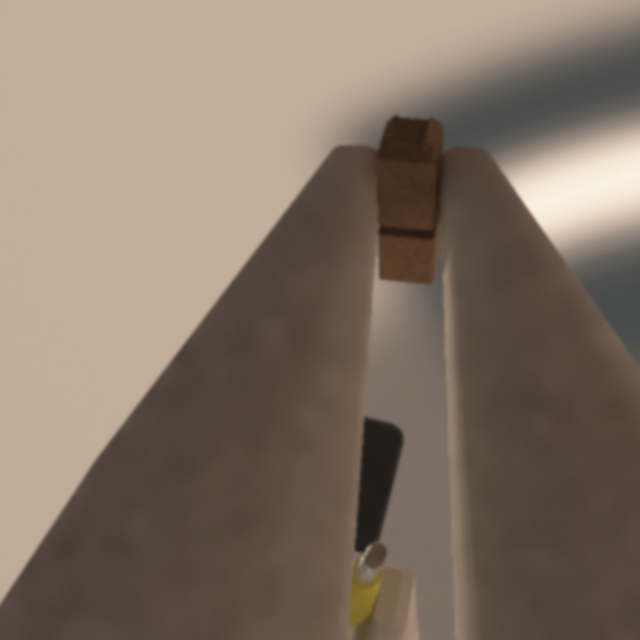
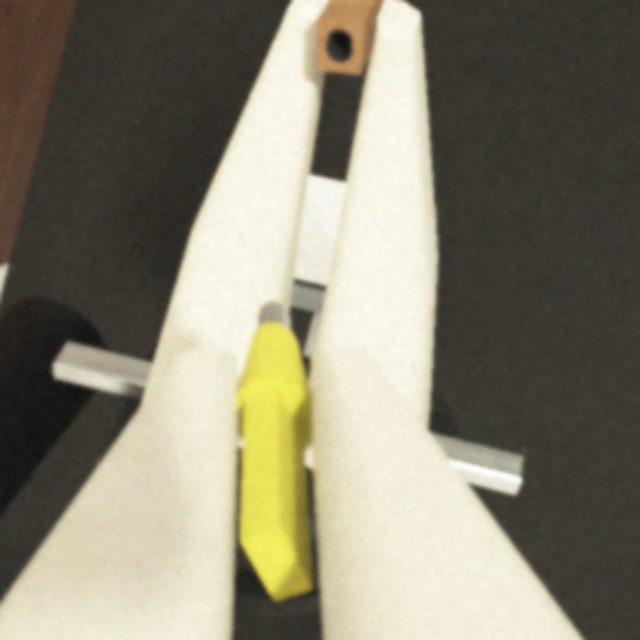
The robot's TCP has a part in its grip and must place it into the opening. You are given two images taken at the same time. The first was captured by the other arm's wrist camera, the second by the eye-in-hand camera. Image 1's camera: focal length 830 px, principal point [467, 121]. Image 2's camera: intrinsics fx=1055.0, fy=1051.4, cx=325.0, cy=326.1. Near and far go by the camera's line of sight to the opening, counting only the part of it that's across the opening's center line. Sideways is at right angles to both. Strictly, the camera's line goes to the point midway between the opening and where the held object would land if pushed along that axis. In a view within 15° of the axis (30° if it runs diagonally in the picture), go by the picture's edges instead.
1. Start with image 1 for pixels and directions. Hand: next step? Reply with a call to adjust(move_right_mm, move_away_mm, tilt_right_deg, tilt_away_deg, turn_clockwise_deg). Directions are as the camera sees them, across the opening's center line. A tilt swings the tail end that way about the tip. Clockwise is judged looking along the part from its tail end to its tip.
adjust(6.4, 9.7, 13, -10, 23)
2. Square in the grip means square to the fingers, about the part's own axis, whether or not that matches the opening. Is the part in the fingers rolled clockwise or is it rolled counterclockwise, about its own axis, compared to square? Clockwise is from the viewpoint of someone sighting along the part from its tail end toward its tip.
Counterclockwise
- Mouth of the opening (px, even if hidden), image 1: [410, 260]
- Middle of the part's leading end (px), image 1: [375, 555]
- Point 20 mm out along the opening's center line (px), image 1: [409, 349]
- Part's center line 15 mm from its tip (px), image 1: [360, 583]
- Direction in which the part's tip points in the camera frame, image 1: [0.28, -0.71, -0.65]
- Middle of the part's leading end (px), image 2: [274, 316]
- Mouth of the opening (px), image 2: [339, 46]
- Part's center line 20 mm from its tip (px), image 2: [275, 402]
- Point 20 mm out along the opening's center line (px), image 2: [314, 93]
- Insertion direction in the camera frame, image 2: [0.21, -0.58, 0.78]
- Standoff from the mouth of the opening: 64.7 mm
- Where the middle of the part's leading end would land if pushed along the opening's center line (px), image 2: [363, 106]
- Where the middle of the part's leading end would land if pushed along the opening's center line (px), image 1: [367, 309]
